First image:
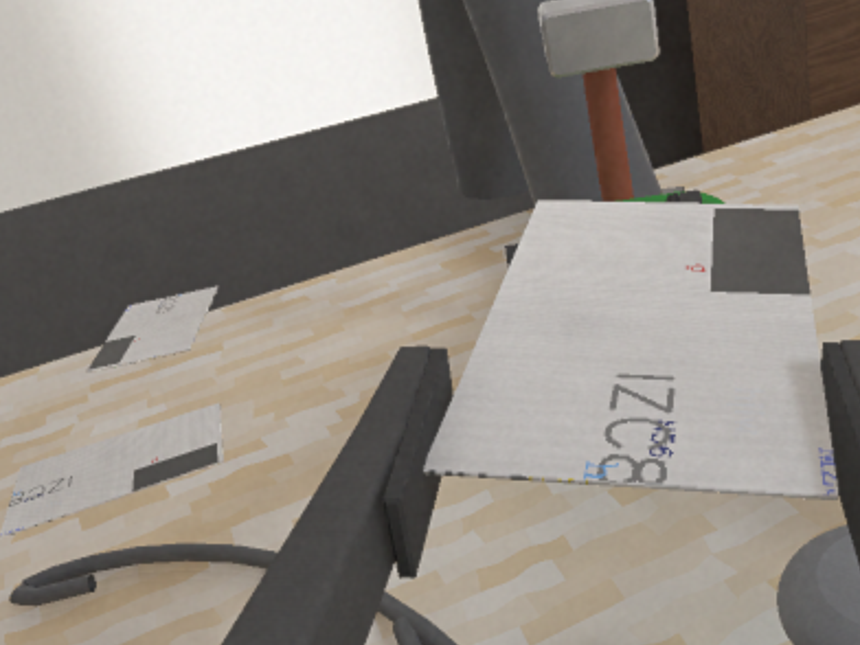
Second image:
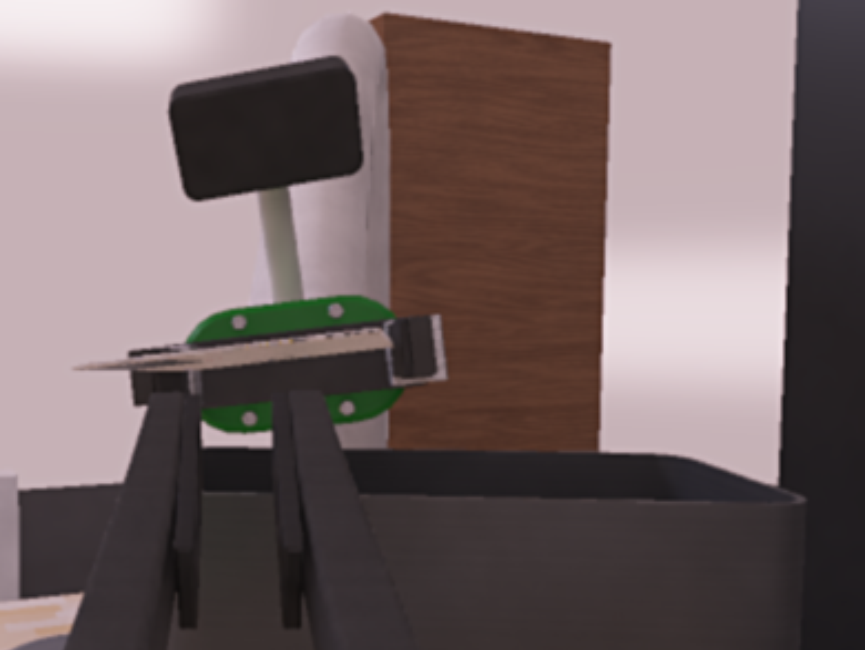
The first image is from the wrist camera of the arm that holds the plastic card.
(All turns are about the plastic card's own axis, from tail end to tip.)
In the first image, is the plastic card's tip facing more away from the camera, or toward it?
Away
